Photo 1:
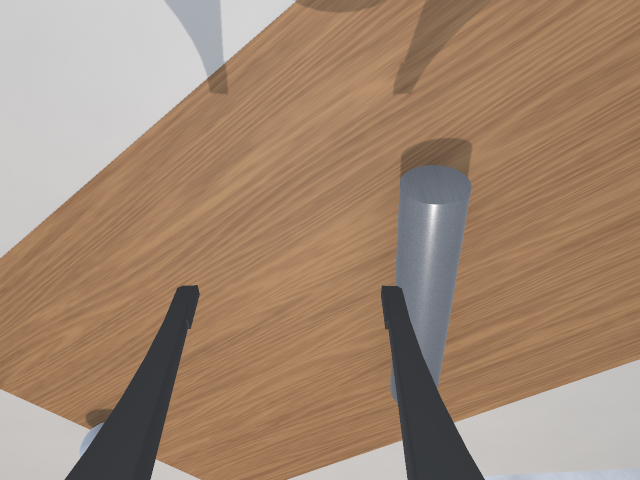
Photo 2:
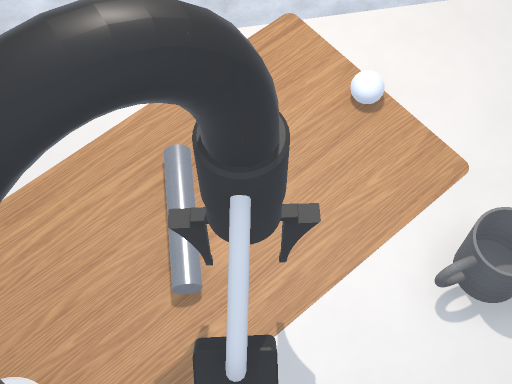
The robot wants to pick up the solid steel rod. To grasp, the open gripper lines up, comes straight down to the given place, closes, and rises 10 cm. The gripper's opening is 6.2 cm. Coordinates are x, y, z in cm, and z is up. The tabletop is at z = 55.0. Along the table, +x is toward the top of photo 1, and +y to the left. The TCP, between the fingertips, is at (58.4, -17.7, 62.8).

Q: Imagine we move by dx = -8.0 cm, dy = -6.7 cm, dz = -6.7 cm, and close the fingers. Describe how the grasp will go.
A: It's held firmly, and lifts cleanly.

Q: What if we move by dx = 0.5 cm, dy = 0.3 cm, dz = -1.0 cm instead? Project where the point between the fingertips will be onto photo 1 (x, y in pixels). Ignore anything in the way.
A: (281, 260)

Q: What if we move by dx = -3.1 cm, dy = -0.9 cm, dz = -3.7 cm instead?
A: (317, 275)

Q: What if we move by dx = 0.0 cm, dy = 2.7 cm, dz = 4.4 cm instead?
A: (182, 408)

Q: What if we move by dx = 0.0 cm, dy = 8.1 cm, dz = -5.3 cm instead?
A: (106, 198)
